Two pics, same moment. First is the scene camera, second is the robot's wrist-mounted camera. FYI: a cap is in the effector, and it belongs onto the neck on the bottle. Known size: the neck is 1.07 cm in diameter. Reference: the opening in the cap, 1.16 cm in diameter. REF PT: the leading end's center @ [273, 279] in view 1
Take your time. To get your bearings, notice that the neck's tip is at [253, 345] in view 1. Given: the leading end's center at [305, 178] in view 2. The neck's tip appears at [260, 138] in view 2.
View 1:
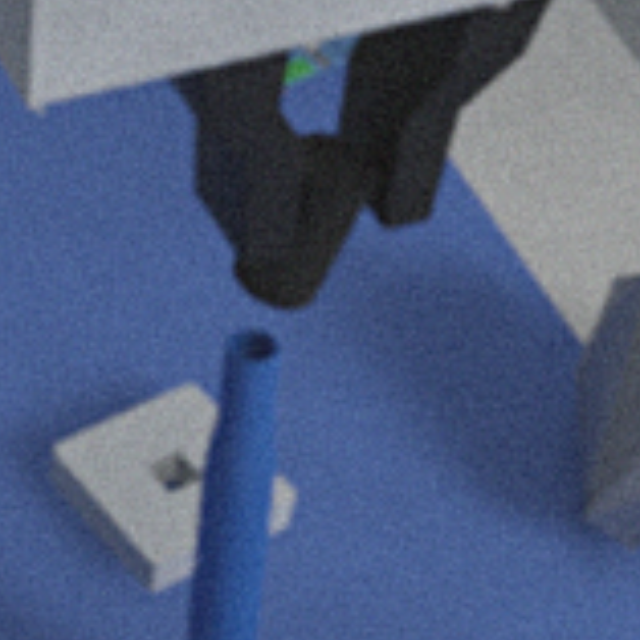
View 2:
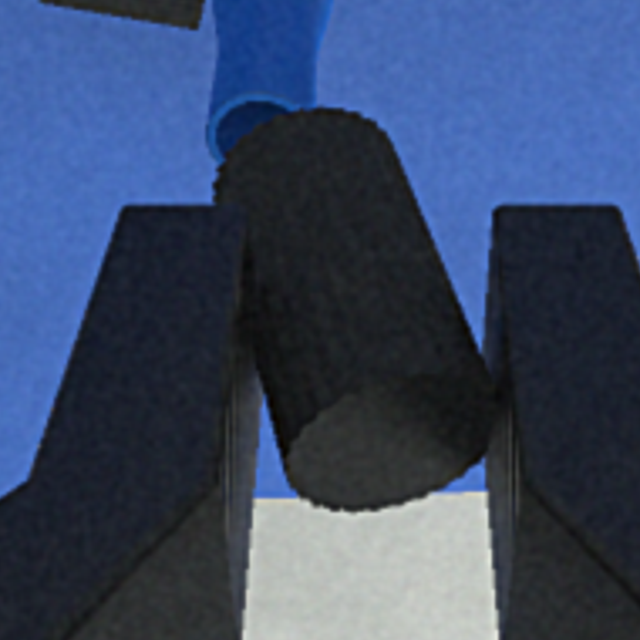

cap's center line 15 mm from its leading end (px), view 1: [305, 219]
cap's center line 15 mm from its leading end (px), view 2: [348, 305]
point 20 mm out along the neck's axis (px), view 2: [248, 270]
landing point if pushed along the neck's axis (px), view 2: [308, 107]
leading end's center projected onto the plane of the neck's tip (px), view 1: [268, 328]
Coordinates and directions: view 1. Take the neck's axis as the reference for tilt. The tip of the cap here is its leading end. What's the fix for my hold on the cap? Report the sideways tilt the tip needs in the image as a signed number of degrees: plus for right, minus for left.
17°
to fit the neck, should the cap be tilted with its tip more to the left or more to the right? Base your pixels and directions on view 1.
right
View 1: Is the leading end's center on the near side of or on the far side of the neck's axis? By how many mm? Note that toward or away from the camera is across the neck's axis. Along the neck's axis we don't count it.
5.4 mm to the far side
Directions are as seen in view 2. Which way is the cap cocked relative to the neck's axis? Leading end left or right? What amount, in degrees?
15 degrees left
